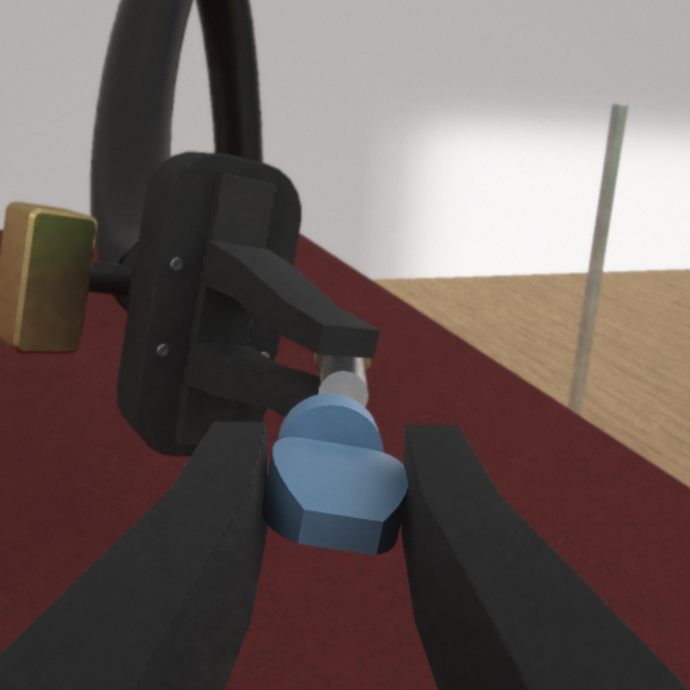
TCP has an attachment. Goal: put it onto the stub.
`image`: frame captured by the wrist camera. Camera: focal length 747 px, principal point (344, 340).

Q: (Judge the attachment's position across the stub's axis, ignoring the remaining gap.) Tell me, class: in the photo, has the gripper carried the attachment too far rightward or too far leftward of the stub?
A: It has carried it too far leftward.
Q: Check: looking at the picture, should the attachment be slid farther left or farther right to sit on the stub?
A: Farther right
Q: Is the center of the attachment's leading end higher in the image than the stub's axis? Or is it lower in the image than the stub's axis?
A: Higher
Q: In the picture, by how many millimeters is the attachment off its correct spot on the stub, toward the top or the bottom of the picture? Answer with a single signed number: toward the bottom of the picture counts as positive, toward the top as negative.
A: -3.9 mm
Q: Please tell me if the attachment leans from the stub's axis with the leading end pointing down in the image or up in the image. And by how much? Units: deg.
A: Up, 2°
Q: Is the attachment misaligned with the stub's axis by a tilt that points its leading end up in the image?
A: Yes
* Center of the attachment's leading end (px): (328, 441)
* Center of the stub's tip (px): (343, 395)
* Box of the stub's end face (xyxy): [318, 371, 368, 419]
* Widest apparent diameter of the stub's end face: 50 px
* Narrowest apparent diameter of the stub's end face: 48 px
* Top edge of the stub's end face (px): (343, 371)
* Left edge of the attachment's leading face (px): (278, 442)
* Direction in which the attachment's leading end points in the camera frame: [-0.06, -0.19, 0.98]
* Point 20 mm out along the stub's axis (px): (343, 414)
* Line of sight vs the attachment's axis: 19°
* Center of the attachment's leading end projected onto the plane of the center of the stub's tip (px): (332, 381)
